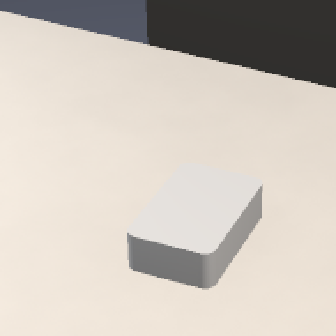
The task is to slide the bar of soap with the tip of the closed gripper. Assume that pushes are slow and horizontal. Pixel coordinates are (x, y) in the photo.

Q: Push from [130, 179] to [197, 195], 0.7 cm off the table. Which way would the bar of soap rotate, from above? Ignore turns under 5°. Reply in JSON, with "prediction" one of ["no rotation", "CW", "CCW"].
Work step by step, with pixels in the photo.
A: In the photo, it goes mostly right.
The center of mass is at [196, 222]. Projected to the push's height, it's at [196, 228].
The push's line passes above the center of mass.
Pushing right, above the center of mass, turns it clockwise.
Answer: {"prediction": "CW"}
